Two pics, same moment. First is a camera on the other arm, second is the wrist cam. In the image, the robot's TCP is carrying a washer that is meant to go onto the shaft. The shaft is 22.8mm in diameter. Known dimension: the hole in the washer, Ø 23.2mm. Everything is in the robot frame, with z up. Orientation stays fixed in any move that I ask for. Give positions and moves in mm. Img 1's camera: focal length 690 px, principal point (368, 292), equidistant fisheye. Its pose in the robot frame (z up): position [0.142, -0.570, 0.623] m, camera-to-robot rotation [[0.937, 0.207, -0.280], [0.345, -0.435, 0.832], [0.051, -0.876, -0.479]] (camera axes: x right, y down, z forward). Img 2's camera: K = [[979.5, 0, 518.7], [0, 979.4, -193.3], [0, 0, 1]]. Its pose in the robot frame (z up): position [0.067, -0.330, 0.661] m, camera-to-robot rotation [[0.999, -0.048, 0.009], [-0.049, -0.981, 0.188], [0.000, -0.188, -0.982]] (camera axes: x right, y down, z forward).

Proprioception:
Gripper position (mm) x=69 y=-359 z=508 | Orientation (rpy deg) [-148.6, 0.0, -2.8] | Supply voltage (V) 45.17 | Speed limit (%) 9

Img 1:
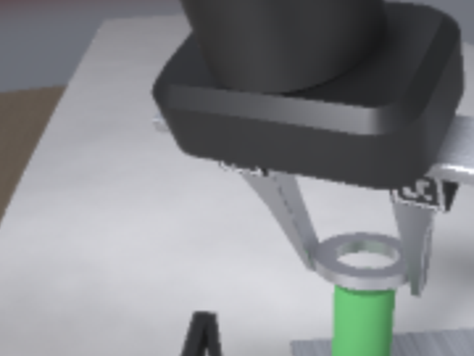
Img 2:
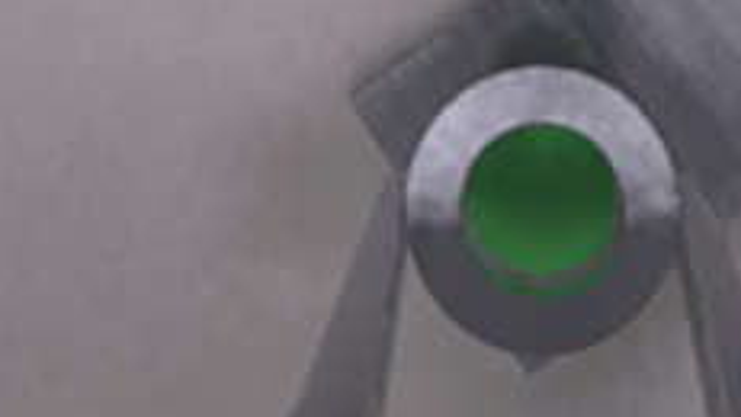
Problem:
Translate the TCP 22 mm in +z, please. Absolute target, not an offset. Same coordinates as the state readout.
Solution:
x=69 y=-359 z=530
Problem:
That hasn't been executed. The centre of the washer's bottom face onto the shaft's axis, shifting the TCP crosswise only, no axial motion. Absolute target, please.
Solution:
x=69 y=-359 z=508
